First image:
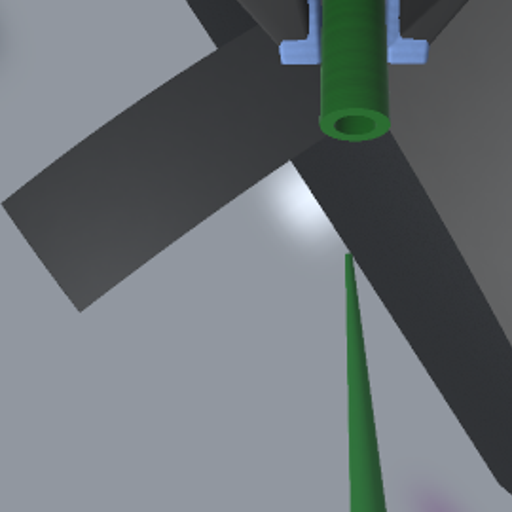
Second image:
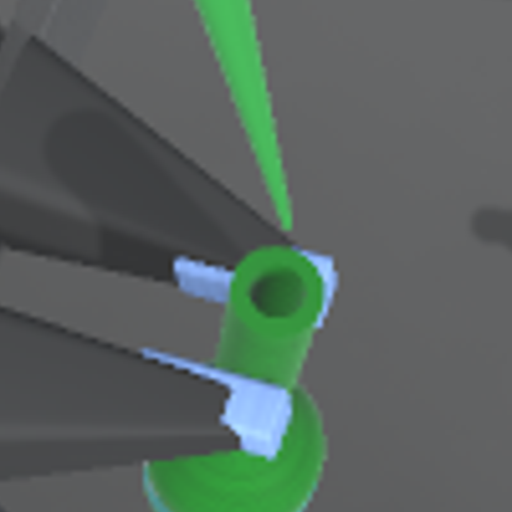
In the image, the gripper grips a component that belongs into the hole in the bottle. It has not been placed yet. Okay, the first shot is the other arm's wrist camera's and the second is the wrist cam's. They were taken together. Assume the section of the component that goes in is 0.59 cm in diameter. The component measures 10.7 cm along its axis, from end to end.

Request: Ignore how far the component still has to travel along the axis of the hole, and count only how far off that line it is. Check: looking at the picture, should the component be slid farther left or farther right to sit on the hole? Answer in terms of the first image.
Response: Farther right
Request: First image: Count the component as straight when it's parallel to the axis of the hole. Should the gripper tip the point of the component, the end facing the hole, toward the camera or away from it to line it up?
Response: Toward the camera
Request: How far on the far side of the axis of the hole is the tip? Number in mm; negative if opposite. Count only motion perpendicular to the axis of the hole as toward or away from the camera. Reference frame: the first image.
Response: -1
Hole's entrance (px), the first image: (355, 125)
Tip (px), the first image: (348, 254)
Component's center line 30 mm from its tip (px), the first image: (363, 445)
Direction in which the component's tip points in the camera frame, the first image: [-0.06, -0.86, 0.50]
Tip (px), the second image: (287, 225)
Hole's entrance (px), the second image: (277, 291)
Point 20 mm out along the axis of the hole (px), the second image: (294, 228)
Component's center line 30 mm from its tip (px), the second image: (240, 60)
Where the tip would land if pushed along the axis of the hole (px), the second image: (268, 297)
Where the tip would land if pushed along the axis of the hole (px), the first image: (348, 123)
